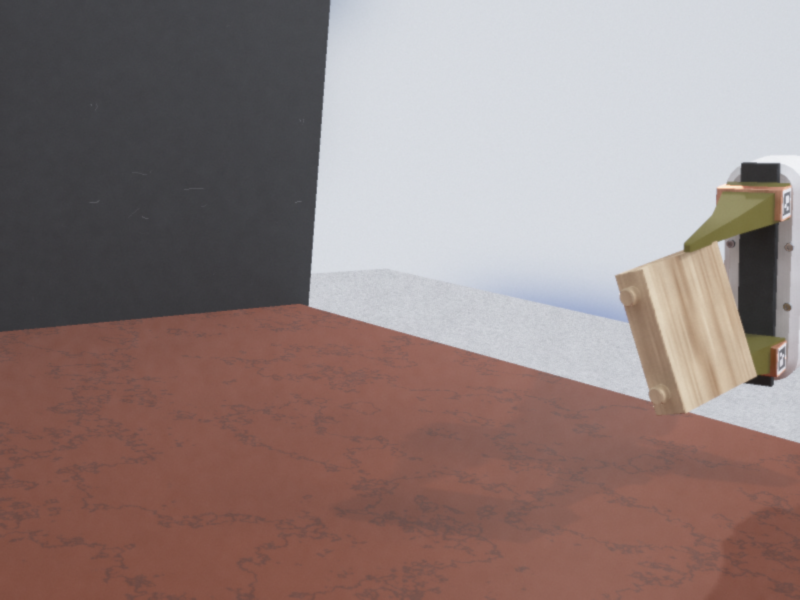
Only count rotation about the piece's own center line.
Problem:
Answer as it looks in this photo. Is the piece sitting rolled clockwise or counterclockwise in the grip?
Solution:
Counterclockwise
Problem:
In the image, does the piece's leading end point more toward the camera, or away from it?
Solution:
Toward
